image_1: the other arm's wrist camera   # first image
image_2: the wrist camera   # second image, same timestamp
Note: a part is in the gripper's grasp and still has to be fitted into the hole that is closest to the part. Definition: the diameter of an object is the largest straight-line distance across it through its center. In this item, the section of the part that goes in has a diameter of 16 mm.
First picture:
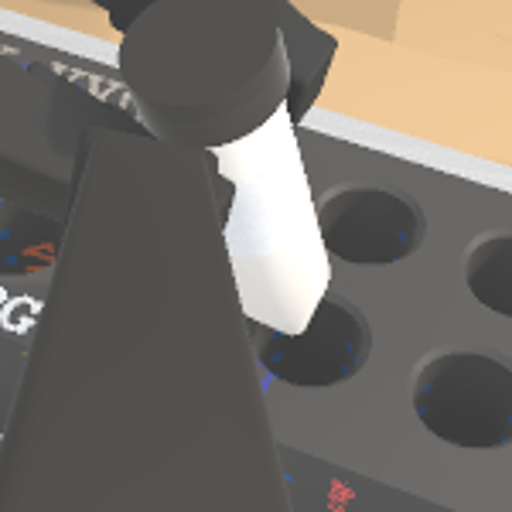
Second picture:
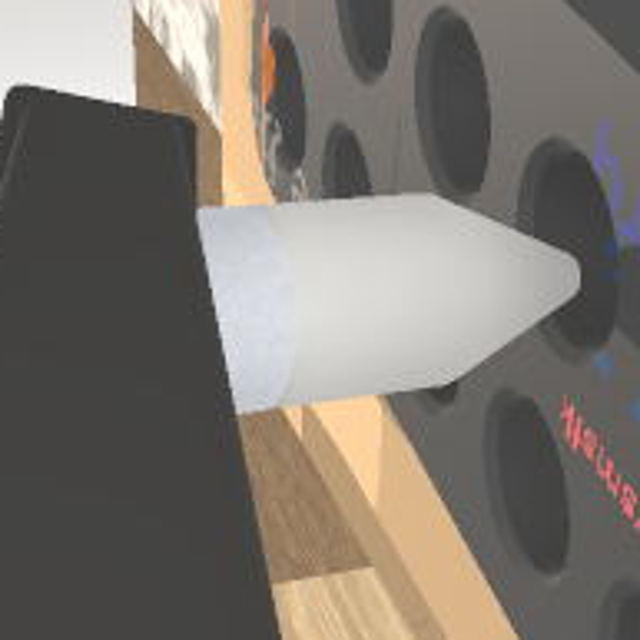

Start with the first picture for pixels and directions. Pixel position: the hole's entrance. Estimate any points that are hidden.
[309, 336]
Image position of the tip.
[294, 324]
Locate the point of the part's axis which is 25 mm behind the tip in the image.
[263, 236]
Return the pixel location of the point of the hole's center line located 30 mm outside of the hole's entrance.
[322, 212]
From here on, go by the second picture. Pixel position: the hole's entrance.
[564, 252]
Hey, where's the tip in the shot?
[565, 275]
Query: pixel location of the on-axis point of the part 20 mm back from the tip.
[370, 296]
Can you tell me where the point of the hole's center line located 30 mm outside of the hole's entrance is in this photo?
[236, 297]
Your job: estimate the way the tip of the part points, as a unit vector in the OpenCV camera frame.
[0.88, -0.11, 0.46]
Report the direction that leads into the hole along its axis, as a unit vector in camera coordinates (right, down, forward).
[0.96, -0.14, 0.23]
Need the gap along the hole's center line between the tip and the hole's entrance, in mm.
1
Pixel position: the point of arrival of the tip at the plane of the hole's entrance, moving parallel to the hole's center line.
[577, 274]
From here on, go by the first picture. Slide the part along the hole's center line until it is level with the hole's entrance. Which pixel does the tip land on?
[293, 329]
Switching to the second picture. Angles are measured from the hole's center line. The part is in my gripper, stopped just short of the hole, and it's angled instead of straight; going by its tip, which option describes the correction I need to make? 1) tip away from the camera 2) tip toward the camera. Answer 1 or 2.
2
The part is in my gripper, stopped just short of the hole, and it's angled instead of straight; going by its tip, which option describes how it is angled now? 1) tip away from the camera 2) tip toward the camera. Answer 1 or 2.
1
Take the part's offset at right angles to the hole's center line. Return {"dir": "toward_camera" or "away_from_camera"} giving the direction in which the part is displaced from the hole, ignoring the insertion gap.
{"dir": "toward_camera"}
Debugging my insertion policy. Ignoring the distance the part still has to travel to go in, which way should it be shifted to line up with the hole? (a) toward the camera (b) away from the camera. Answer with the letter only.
b
